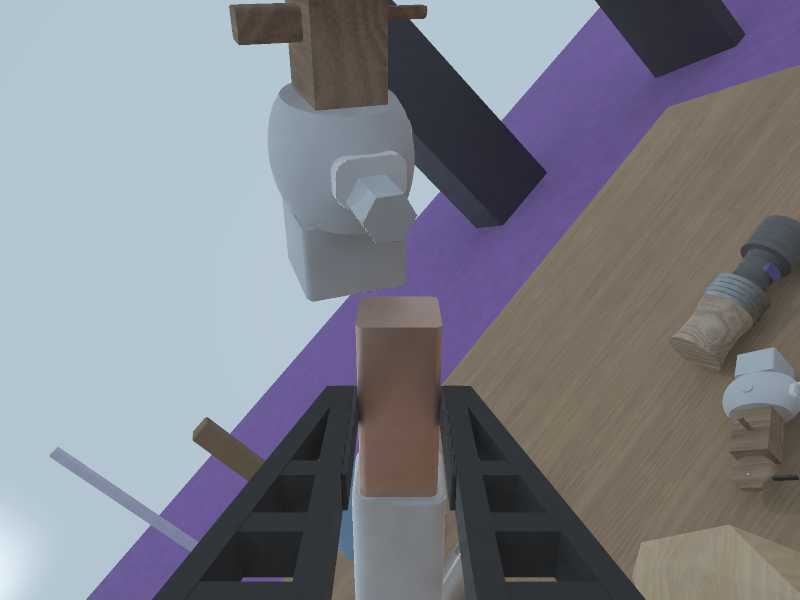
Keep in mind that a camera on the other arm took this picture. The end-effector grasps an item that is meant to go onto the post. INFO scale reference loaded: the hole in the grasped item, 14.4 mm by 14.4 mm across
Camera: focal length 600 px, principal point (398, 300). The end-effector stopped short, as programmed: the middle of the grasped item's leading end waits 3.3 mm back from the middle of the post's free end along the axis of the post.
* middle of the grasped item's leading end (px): (345, 270)
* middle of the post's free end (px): (398, 311)
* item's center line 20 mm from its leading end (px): (340, 167)
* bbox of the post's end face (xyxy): [354, 296, 442, 327]
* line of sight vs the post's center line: 68 degrees
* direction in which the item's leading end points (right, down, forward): [-0.01, 0.85, 0.53]
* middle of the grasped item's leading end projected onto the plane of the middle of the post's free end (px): (345, 286)
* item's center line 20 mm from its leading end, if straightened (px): (341, 162)

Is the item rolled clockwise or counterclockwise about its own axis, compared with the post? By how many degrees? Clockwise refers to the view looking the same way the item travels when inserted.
20 degrees counterclockwise

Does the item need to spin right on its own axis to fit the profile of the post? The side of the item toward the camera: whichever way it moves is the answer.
no

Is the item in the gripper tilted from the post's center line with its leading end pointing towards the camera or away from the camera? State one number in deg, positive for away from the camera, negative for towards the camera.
11

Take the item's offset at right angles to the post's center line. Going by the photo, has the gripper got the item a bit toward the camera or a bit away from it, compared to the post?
A bit away from the camera, 12.8 mm.

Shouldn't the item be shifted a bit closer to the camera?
Yes

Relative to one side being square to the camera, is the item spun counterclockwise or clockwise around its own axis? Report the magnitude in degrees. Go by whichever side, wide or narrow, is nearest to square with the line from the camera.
15 degrees counterclockwise

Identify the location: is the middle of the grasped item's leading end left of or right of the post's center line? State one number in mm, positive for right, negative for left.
-9.5
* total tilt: 11 degrees
